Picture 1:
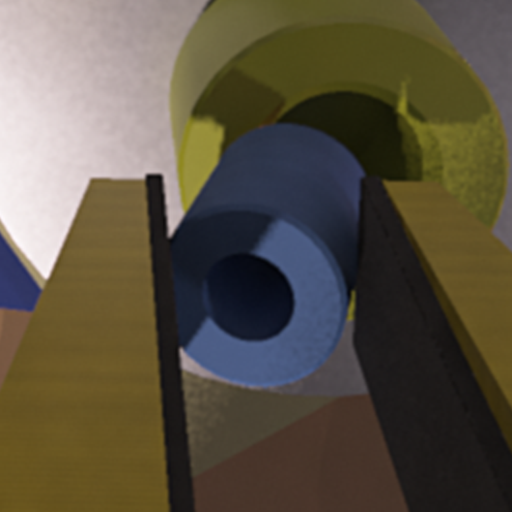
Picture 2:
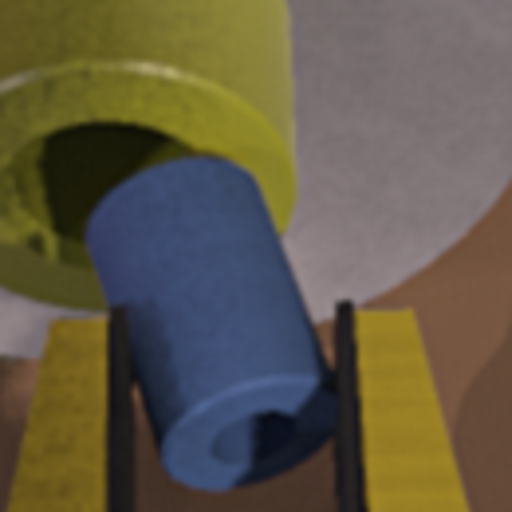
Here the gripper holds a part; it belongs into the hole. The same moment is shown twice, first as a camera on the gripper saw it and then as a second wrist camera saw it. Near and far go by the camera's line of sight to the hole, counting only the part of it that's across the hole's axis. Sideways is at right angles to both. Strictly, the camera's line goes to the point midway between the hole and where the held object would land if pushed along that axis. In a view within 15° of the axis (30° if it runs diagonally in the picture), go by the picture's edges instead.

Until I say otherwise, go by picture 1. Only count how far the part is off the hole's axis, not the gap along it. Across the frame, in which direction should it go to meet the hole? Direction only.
right

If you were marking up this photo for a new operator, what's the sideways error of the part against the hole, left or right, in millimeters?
Left, 4.2 mm

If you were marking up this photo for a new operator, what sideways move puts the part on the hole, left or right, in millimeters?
Right, 4.2 mm

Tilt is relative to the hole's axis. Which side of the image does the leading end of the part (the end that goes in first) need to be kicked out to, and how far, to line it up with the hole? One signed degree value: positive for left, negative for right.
13.2°

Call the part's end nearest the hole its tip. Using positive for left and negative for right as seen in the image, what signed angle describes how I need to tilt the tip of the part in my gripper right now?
13.2°

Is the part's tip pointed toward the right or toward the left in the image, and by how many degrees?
Toward the right, 13.2°

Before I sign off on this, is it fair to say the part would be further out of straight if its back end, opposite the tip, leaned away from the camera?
No
